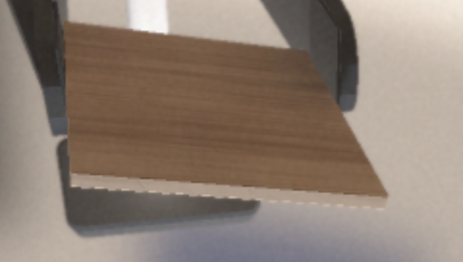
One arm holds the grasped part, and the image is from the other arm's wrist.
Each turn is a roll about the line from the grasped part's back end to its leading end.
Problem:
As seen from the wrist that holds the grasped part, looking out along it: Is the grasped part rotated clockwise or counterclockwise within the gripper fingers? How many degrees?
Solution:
11° counterclockwise
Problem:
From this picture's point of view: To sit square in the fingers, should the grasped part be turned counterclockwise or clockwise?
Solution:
Counterclockwise
